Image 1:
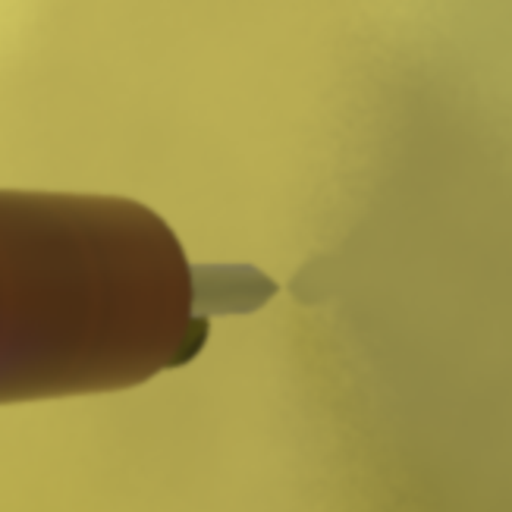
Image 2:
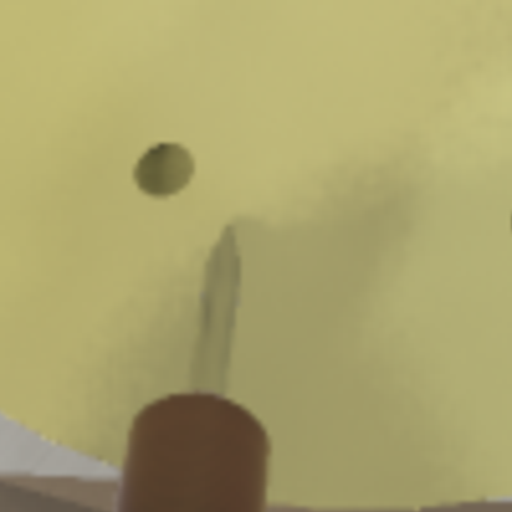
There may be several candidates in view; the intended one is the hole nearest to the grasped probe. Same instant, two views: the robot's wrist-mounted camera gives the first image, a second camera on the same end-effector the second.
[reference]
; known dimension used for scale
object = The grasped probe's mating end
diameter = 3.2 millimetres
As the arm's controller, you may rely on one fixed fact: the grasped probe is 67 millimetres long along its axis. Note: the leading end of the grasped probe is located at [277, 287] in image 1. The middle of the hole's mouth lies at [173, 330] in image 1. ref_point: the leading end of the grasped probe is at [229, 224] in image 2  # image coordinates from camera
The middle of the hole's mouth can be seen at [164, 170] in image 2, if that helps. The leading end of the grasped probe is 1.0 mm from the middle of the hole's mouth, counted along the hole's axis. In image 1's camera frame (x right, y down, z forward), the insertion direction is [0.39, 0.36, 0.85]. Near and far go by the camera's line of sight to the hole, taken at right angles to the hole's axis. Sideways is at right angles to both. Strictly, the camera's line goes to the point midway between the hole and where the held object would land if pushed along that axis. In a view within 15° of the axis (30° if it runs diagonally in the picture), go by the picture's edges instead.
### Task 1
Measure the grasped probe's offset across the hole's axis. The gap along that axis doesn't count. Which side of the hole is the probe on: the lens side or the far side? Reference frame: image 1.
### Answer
the lens side
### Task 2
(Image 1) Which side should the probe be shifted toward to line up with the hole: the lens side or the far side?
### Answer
the far side
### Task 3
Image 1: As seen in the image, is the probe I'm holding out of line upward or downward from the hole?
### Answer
upward
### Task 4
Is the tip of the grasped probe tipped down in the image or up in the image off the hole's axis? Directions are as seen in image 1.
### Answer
up
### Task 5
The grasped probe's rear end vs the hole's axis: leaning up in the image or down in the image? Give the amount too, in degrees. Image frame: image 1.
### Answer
17 deg down
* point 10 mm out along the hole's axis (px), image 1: [104, 278]
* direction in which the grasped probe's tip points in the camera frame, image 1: [0.42, 0.00, 0.91]
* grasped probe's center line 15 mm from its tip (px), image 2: [210, 361]
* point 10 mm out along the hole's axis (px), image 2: [188, 239]
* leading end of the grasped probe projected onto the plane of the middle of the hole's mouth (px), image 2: [226, 218]
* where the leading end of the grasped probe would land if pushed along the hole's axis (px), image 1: [283, 293]
